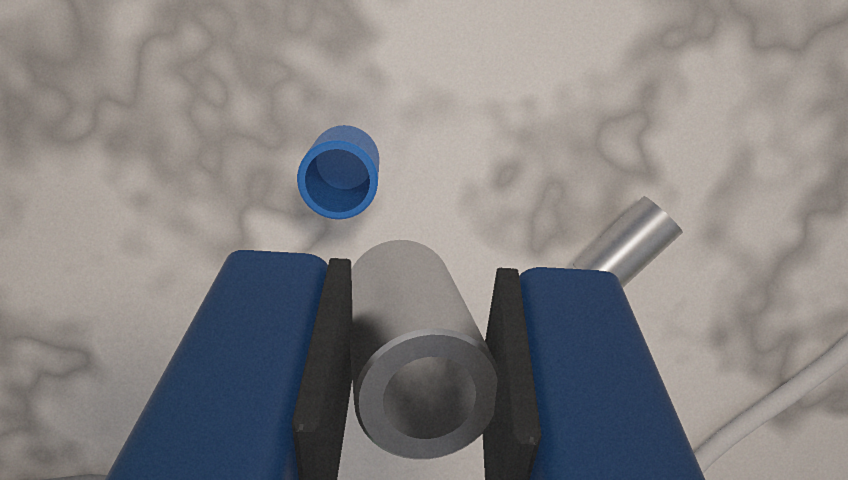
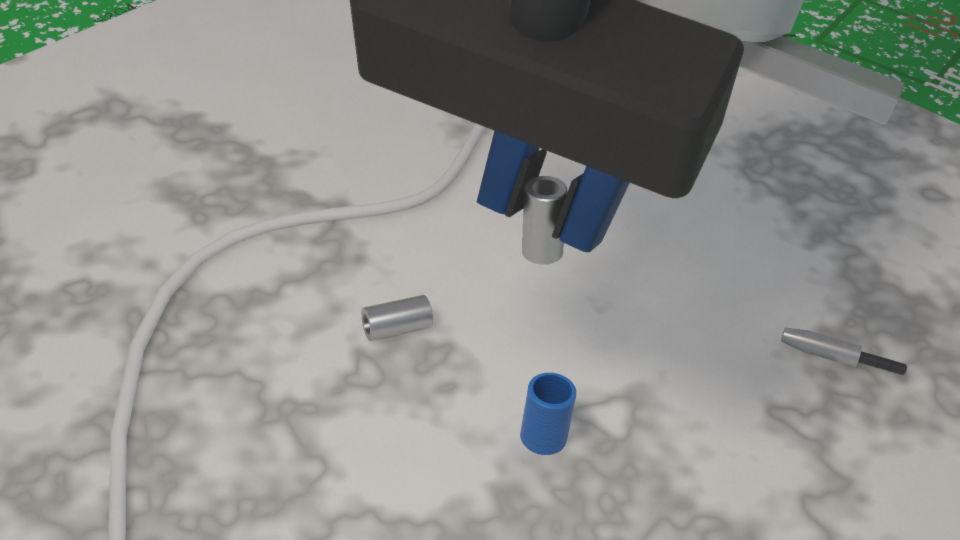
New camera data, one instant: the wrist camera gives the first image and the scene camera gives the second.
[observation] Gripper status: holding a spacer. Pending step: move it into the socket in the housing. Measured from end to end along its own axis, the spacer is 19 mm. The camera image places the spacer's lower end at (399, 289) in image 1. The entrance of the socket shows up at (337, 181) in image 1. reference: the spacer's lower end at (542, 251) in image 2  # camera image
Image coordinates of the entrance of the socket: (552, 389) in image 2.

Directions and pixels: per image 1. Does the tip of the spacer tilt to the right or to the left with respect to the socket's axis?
left
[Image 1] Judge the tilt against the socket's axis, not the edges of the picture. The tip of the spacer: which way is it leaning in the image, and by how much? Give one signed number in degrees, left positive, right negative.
5°
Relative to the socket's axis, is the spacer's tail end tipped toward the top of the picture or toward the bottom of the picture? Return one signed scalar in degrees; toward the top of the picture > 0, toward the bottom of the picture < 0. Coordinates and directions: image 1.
0
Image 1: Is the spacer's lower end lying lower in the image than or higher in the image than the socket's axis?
lower
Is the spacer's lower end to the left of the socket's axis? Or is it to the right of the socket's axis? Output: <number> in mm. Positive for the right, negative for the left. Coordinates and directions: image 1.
+9.0
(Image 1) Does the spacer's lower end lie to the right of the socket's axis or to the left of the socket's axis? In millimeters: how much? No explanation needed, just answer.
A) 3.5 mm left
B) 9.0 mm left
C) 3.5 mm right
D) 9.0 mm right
D
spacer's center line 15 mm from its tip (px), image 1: (421, 369)
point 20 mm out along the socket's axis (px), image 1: (325, 214)
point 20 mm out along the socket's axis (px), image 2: (562, 335)
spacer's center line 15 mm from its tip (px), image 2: (545, 201)
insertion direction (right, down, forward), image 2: [-0.08, 0.74, 0.66]
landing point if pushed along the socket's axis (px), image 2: (522, 374)
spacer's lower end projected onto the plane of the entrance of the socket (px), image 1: (394, 188)
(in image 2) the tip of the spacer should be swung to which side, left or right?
left
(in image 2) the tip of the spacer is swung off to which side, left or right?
right
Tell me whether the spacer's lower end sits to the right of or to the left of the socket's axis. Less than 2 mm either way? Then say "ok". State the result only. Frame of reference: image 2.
left
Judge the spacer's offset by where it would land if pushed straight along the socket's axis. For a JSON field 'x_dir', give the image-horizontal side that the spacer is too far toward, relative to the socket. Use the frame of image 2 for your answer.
left
